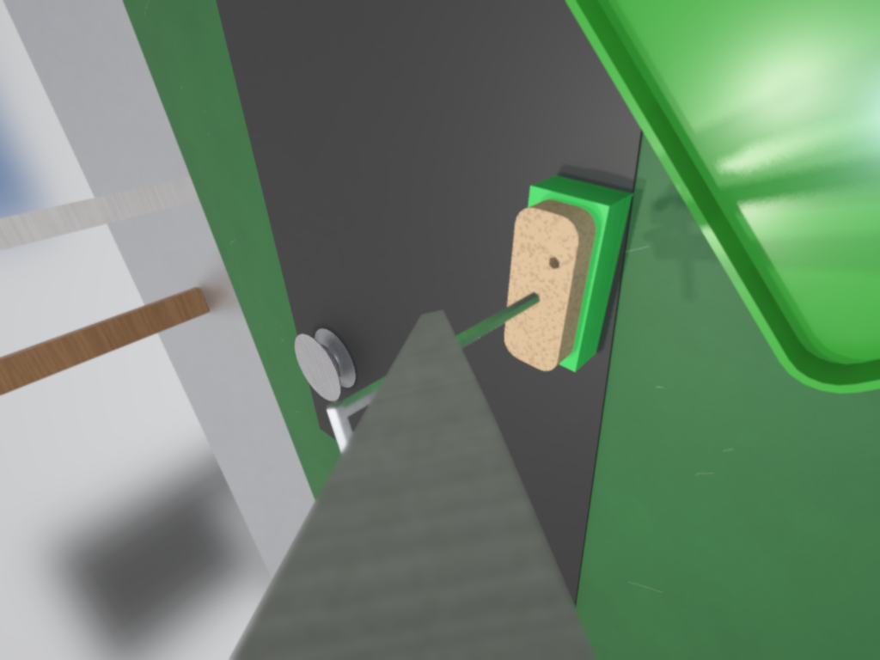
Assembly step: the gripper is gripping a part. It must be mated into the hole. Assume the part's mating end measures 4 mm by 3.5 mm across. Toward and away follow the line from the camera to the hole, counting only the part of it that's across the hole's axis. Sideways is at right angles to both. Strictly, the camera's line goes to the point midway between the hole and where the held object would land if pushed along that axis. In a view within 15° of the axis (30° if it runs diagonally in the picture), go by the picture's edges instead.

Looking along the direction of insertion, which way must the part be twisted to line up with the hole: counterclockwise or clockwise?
clockwise
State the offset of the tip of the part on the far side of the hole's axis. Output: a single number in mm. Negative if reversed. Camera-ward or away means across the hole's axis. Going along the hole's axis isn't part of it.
-7.7
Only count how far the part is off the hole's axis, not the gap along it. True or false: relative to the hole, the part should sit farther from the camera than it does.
True
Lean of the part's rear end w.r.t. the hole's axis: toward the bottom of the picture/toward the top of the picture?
up
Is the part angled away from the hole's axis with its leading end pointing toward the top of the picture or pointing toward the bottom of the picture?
down
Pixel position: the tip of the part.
(535, 297)
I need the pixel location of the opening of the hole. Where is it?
(554, 263)
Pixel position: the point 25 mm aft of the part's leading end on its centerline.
(481, 329)
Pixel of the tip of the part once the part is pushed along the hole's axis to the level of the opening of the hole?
(580, 268)
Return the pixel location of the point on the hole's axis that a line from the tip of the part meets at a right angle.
(508, 290)
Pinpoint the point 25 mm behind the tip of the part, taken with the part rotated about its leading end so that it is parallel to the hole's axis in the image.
(483, 331)
